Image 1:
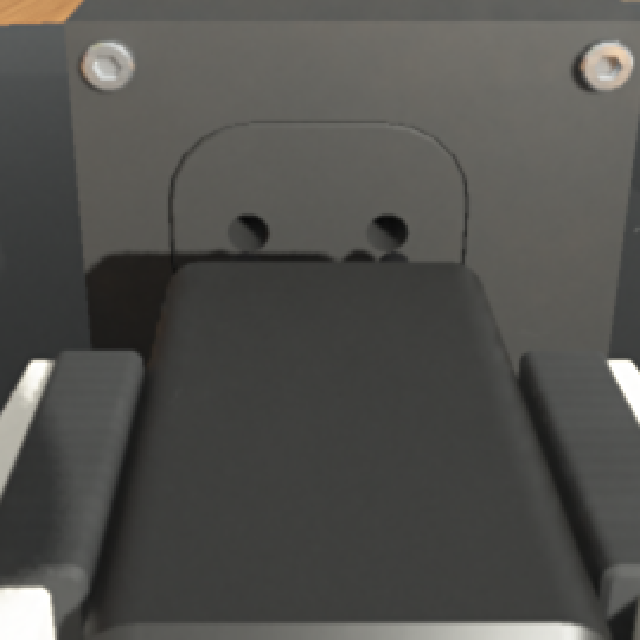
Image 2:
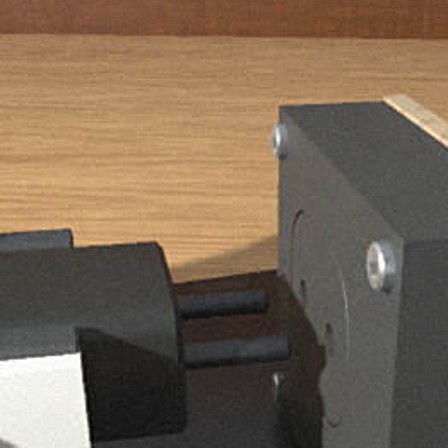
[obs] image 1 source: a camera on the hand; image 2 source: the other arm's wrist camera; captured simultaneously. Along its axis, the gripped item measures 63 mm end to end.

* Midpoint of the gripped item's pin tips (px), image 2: (277, 323)
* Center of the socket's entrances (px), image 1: (318, 233)
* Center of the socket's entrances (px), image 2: (316, 316)
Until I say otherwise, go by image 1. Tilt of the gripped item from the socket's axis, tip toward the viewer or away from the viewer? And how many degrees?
0°
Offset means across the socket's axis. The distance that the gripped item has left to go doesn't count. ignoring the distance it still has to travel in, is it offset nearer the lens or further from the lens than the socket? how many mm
further from the lens, 1 mm
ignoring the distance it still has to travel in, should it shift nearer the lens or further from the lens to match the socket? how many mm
nearer the lens, 1 mm
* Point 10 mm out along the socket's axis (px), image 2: (261, 321)
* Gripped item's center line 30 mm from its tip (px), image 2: (105, 338)
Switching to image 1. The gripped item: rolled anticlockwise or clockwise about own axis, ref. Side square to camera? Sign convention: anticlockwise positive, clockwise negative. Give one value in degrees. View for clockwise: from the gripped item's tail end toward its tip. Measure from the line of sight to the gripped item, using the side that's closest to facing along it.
-3
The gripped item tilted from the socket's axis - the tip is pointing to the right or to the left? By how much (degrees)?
0°
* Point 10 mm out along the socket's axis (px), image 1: (320, 271)
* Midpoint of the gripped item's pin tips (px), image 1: (319, 264)
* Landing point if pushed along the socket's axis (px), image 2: (316, 319)
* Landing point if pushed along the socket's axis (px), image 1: (318, 237)
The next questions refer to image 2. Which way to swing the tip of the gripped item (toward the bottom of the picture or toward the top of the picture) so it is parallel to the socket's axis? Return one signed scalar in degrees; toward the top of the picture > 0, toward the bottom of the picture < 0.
0
